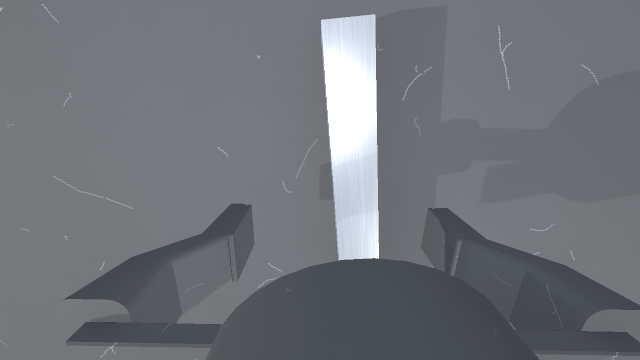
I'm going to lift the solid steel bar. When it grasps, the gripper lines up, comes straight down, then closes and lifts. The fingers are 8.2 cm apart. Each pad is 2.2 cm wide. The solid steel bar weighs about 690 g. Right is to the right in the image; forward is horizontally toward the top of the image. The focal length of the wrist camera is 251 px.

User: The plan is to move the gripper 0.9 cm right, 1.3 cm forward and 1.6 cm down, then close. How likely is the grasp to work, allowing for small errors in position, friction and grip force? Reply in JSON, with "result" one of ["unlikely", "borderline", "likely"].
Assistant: {"result": "likely"}

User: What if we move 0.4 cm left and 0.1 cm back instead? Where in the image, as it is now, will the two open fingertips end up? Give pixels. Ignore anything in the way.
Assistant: (244, 225) and (415, 229)

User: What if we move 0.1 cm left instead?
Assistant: (252, 224) and (422, 228)

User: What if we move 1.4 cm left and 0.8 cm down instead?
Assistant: (229, 216) and (389, 219)
